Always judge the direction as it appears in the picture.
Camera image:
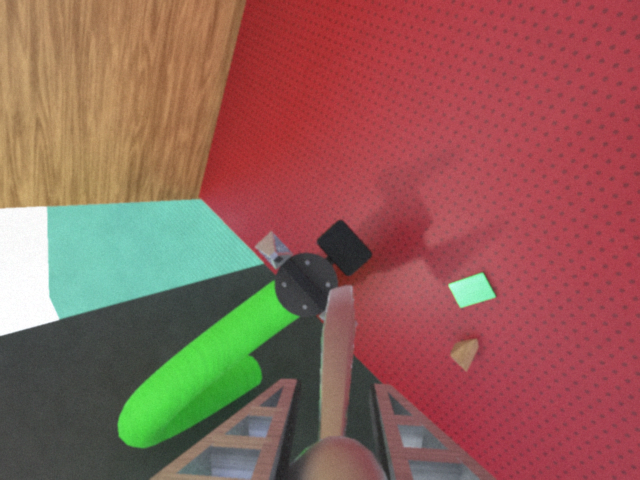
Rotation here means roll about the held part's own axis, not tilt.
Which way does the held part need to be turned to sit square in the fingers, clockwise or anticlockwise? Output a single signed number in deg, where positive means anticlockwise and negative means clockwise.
-16.8
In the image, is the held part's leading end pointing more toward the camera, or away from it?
away
